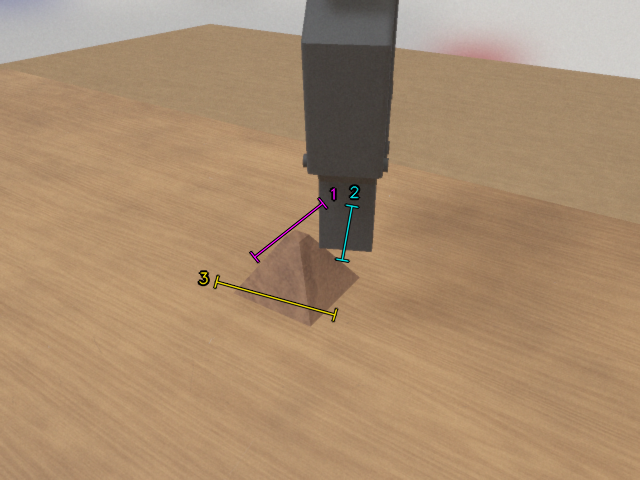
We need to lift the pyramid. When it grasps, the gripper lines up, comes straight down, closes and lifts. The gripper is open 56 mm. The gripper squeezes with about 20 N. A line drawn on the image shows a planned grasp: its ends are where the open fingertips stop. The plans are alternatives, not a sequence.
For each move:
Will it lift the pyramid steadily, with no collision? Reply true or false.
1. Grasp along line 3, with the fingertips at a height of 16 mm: false
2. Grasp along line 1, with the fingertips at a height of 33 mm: false
